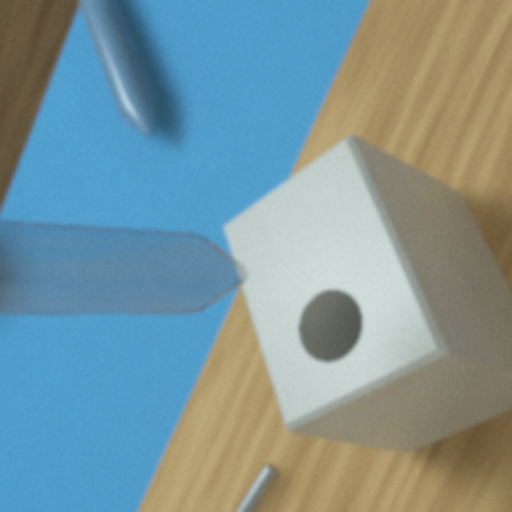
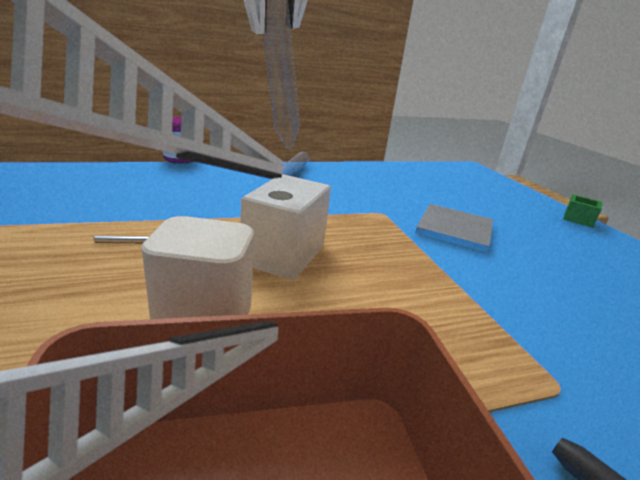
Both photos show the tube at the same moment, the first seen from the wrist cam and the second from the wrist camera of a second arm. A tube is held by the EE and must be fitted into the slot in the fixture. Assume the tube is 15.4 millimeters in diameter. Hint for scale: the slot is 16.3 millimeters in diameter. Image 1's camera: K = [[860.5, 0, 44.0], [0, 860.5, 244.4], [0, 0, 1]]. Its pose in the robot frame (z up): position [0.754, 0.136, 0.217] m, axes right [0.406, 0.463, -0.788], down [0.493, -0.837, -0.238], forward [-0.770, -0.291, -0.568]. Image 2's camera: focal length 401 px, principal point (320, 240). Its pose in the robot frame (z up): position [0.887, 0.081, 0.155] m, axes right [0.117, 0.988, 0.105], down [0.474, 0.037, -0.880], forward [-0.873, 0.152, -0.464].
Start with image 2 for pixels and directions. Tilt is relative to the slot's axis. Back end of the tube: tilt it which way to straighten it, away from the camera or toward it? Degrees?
Away from the camera, 6°
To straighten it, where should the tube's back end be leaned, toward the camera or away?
It should be leaned away from the camera.
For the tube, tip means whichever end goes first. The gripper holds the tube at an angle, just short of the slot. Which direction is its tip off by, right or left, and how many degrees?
Right, 10 degrees
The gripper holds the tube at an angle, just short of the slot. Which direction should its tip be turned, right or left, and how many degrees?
Left, 10 degrees
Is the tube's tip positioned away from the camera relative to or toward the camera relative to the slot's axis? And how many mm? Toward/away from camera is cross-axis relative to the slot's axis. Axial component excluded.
away, 2.8 mm
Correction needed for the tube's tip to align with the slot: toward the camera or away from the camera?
toward
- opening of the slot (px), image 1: (329, 325)
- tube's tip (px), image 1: (240, 274)
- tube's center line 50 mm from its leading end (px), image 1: (32, 268)
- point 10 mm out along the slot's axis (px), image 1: (301, 316)
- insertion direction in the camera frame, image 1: [0.79, 0.24, 0.57]
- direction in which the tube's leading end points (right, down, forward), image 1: [0.82, 0.04, 0.57]
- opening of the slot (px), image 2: (280, 195)
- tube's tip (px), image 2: (289, 148)
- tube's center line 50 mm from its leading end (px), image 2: (279, 61)
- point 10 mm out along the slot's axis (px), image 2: (281, 180)
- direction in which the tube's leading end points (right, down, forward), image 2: [0.07, 0.83, 0.56]
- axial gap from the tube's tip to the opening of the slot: 30.5 mm
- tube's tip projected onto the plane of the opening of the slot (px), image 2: (286, 194)
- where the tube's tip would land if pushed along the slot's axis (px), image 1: (331, 304)
